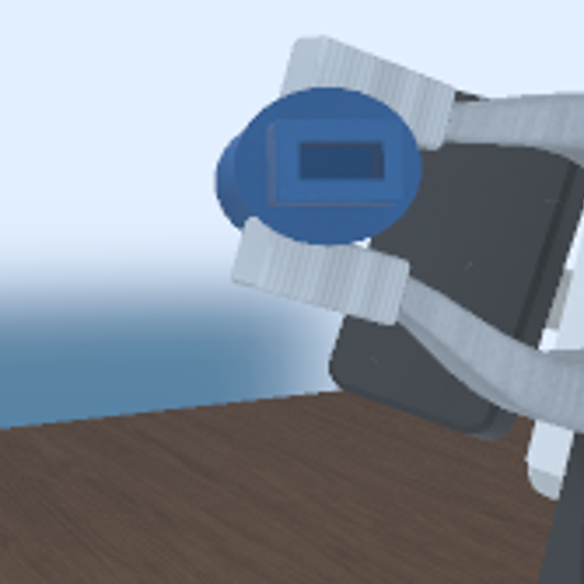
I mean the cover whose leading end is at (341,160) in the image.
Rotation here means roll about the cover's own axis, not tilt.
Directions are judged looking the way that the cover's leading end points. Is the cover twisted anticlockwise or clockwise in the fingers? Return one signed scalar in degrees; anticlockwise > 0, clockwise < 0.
-16
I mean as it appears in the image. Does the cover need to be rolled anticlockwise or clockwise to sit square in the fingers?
Clockwise
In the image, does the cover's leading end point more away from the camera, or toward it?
Toward
